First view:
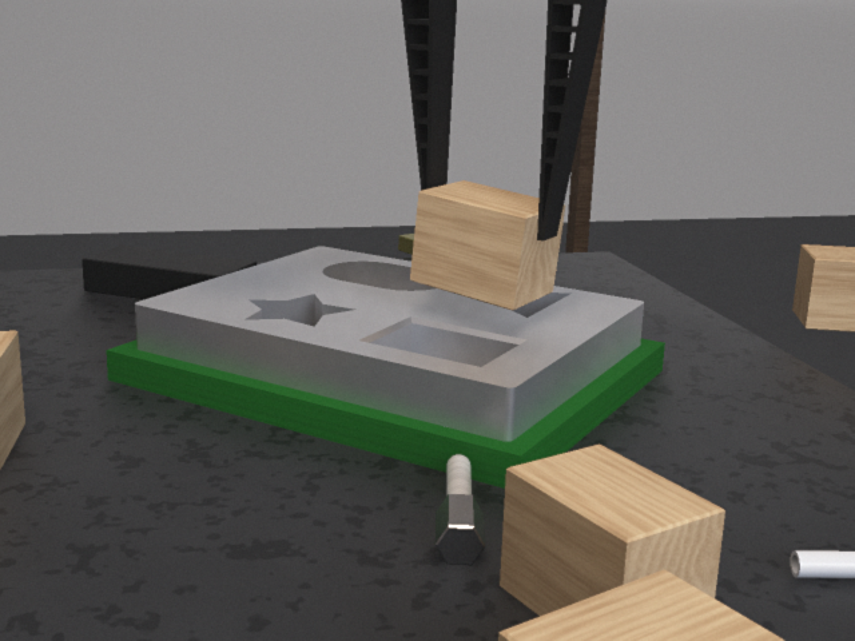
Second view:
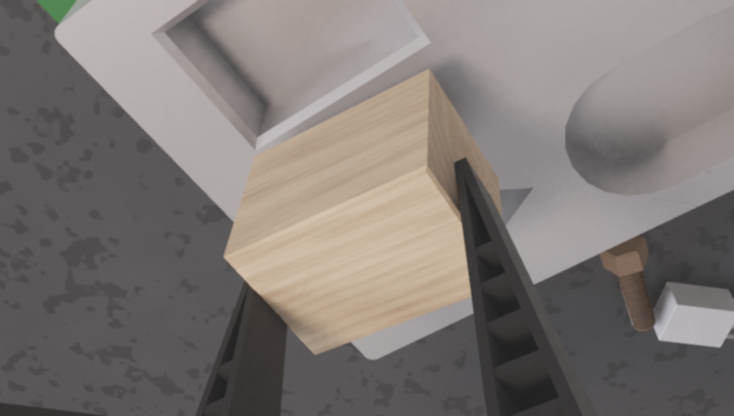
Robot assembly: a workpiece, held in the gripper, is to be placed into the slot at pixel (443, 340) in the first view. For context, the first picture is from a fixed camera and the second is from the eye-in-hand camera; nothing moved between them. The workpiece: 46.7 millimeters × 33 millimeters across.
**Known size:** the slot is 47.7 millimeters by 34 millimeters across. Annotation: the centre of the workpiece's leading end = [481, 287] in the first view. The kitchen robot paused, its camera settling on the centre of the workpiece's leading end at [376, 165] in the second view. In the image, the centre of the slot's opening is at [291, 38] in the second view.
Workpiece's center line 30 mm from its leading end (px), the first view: [490, 213]
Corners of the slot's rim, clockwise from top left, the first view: [365, 340], [412, 318], [520, 340], [478, 364]
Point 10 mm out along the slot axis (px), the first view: [444, 314]
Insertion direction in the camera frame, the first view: [-0.03, 0.96, 0.29]
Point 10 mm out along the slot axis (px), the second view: [287, 57]
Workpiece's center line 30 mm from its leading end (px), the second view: [367, 250]
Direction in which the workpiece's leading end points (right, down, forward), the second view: [0.07, -0.62, 0.78]
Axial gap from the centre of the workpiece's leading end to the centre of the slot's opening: 13 mm
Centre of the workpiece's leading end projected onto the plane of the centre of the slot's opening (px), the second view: [375, 136]
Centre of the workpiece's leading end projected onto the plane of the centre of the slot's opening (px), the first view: [480, 319]
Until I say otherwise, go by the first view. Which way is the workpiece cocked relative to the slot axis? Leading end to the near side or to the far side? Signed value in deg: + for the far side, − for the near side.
2
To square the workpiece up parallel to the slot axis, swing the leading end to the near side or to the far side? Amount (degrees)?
Near side, 2°
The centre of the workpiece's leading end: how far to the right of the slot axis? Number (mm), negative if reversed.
14
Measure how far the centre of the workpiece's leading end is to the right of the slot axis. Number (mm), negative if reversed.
14
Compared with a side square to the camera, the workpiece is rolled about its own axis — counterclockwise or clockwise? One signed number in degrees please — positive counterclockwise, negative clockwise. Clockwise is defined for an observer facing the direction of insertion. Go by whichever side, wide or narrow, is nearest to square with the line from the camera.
-28
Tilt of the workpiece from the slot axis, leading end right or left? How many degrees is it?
Left, 4°
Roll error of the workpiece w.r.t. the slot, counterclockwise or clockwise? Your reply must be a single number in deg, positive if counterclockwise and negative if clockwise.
-3
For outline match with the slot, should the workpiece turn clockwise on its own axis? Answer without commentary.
No
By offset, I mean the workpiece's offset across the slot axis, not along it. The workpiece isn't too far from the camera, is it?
Yes, it is.
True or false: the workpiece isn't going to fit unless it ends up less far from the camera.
True
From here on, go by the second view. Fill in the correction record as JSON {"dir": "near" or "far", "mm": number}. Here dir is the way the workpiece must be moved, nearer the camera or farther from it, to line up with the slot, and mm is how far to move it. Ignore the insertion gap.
{"dir": "near", "mm": 24}
